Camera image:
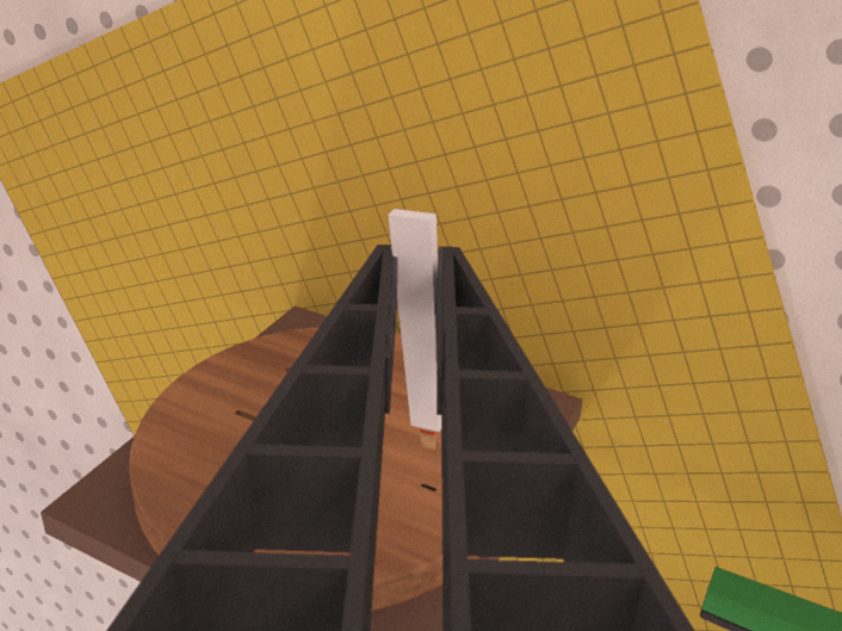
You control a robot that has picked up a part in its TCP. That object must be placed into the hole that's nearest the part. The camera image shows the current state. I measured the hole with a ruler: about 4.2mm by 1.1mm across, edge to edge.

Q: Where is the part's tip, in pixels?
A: [428, 447]

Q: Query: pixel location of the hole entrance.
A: [428, 487]

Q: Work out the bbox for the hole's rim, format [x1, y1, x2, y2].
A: [421, 483, 436, 491]

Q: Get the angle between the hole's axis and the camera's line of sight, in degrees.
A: 46°

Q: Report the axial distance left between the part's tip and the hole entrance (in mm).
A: 17 mm

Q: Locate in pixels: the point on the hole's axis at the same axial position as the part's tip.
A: [431, 434]

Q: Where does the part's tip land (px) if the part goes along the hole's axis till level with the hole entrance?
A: [426, 499]

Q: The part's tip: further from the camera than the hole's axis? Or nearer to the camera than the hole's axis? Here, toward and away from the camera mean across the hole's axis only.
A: nearer

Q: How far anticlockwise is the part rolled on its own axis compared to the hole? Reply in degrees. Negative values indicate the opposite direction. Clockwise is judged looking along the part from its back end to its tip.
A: 4

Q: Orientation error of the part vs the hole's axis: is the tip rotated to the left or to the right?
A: right

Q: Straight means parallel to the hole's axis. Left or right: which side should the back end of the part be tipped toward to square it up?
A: Right

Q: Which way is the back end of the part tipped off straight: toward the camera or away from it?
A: The back end is tipped away from the camera.

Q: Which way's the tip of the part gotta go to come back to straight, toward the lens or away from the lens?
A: Away

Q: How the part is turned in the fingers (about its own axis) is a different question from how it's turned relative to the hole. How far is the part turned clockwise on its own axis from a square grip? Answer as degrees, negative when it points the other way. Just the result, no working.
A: 23

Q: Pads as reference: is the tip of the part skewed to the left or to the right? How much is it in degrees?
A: right, 5°
